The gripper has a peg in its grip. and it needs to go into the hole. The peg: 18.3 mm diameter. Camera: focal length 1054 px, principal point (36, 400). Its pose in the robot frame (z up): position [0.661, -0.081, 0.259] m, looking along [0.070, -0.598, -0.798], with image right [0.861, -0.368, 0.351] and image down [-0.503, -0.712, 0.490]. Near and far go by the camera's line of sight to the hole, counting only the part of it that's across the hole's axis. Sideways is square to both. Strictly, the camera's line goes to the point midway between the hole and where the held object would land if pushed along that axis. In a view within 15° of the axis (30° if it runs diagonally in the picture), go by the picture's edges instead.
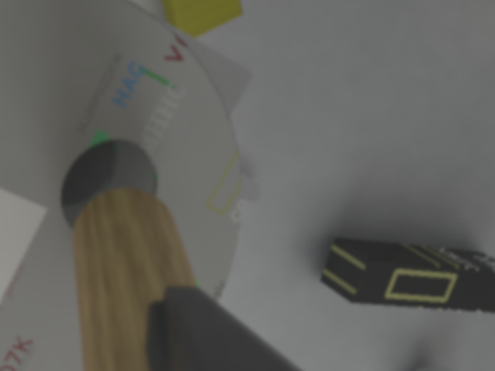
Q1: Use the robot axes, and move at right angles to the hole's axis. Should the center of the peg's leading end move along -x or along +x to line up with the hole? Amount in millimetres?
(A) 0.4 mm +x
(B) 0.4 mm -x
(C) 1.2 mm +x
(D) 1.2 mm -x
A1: C
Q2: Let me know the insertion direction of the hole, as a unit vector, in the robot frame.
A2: [0.00, 0.00, -1.00]
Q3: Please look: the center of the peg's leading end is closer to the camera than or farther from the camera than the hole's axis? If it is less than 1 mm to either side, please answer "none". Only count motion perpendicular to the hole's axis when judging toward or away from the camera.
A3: Farther
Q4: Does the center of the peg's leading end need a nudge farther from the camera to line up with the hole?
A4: No
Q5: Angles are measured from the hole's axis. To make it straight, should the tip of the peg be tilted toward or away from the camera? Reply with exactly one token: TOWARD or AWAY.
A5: TOWARD
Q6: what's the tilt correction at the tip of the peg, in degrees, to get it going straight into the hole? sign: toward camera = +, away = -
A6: +17°
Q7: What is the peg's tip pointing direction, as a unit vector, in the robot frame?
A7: [0.30, -0.19, -0.94]
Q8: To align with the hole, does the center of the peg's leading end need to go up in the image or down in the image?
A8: Up
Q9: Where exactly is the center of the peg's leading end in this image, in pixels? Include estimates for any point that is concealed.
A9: (123, 235)
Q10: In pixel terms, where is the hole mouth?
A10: (109, 191)
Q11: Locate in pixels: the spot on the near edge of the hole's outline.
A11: (74, 161)
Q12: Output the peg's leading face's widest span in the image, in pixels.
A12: 82 px
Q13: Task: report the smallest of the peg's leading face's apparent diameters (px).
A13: 76 px
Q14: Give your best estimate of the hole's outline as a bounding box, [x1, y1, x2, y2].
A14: [60, 139, 157, 241]
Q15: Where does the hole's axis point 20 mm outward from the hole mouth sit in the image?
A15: (161, 233)
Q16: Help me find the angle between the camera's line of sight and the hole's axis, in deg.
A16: 32°
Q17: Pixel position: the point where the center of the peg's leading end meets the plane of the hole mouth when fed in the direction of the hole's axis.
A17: (117, 229)
